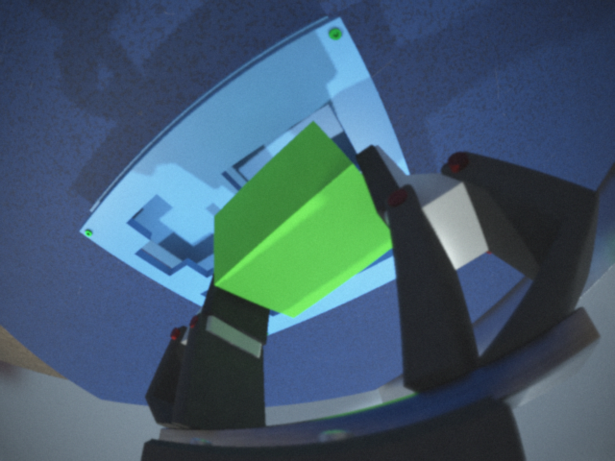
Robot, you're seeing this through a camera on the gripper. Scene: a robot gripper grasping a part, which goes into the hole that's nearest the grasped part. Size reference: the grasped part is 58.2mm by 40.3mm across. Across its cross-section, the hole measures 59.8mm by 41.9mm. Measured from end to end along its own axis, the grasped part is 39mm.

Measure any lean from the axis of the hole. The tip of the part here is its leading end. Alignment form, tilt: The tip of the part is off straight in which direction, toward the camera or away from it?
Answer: The tip is off straight by 4° away from the camera.
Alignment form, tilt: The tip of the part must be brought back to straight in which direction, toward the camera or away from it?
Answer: The tip must be brought back 4° toward the camera.
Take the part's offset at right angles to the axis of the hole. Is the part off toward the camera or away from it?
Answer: away
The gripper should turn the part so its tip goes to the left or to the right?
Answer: So the tip goes to the right.
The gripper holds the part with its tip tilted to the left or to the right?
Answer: The tip is tilted to the left.
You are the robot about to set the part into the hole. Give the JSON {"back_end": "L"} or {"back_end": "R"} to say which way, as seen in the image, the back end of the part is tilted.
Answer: {"back_end": "R"}
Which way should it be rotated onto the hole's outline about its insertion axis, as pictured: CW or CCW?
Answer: CW
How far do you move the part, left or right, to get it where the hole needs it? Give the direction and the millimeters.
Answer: 5.0 mm right
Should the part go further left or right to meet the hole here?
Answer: right
